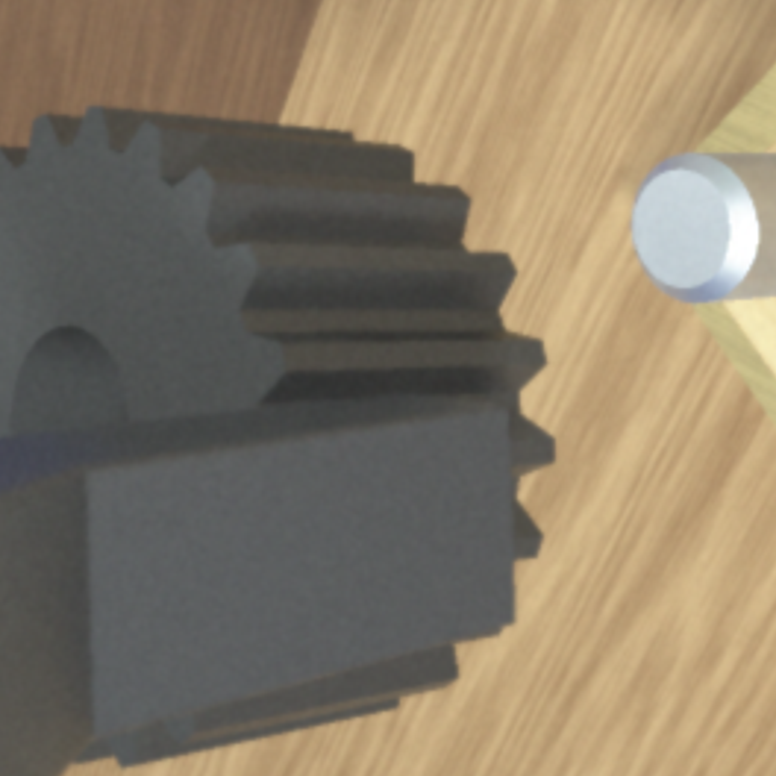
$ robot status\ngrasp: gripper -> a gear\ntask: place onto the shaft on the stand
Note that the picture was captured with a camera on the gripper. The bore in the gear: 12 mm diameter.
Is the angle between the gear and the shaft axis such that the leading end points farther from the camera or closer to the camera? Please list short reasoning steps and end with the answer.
If it were straight, the gear would be seen about 51° from end-on
It's seen about 45° from end-on
Its back end leans 51 - 45 = 6° closer to the camera, so its leading end points farther from the camera
Answer: Farther
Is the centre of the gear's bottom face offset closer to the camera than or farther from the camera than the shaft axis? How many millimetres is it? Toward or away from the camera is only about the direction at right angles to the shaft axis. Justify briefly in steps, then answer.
Leading end at (321, 413), shaft at (680, 228)
Gap along the axis ≈ 28.2 mm
Pushed straight on, it lands at (604, 380)
Its miss has a component of 94.9 px farther from the camera
Scale that way ≈ 10.69 px/mm
Offset = 94.9 / 10.69 = 8.9 mm
Answer: Farther, 8.9 mm
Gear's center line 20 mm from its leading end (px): (83, 426)
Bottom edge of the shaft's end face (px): (688, 287)
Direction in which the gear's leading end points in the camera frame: [0.79, 0.07, 0.61]
